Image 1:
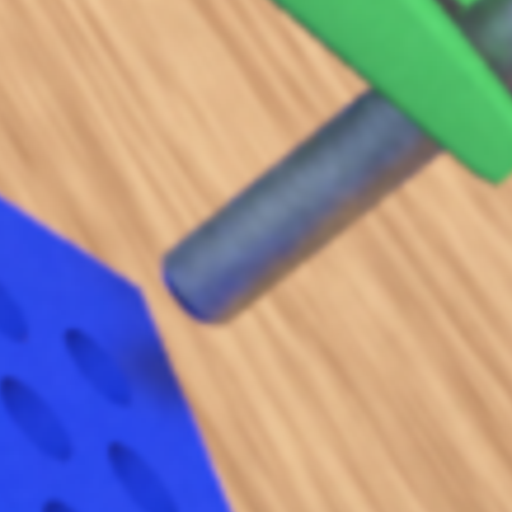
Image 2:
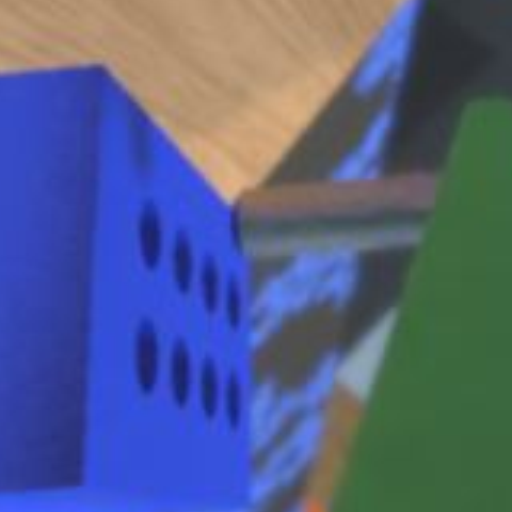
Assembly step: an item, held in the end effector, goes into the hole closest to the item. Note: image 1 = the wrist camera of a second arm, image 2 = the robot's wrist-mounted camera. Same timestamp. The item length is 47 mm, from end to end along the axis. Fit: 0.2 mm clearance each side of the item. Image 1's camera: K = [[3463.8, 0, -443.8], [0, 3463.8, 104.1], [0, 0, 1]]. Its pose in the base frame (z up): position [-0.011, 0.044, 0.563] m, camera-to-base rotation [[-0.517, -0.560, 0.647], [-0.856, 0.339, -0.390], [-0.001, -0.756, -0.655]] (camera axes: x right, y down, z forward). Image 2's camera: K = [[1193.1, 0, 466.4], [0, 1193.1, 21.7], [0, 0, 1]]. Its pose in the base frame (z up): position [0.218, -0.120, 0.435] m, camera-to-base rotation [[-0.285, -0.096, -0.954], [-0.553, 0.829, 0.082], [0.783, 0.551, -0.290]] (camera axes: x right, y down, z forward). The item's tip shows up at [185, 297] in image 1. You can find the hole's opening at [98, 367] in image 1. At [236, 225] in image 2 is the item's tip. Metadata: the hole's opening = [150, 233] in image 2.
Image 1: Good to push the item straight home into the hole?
Yes. It's lined up and straight, so guide it straight in.
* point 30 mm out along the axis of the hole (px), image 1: [428, 102]
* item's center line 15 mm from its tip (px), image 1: [350, 164]
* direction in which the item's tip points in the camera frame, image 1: [-0.67, 0.62, 0.40]
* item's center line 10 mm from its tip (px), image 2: [341, 215]
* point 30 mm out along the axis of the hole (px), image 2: [465, 204]
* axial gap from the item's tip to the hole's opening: 8 mm
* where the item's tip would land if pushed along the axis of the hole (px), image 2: [150, 233]
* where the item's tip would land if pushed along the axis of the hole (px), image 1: [98, 367]
